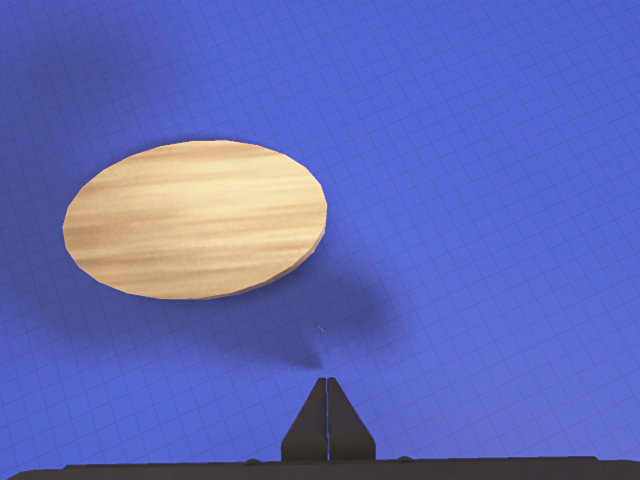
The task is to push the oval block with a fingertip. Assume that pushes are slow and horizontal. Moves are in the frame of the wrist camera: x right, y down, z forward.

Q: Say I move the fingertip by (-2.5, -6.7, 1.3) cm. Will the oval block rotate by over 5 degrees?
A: Yes.

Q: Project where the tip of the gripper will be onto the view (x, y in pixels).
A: (269, 215)

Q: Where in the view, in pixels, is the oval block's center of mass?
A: (200, 220)
